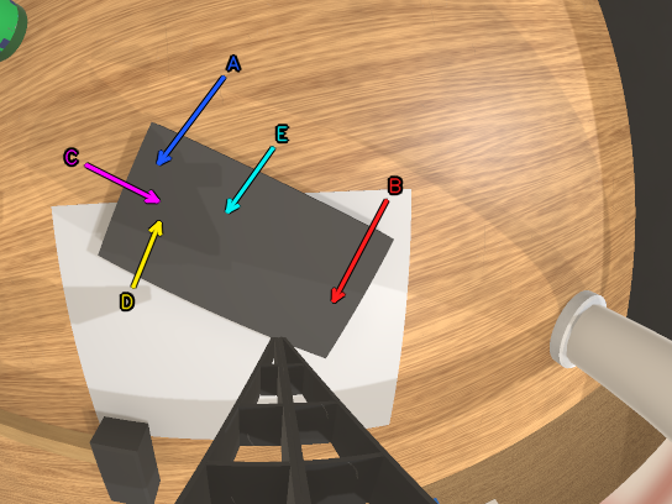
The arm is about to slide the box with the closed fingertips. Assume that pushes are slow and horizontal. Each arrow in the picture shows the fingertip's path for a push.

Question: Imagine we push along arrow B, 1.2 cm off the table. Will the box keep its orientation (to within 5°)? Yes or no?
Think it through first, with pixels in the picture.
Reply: The push goes from (386, 200) to (333, 300).
In the picture, it goes mostly down.
The center of mass is at (243, 245).
The push's line passes right of the center of mass.
Pushing down, right of the center of mass, turns it clockwise.
Answer: No
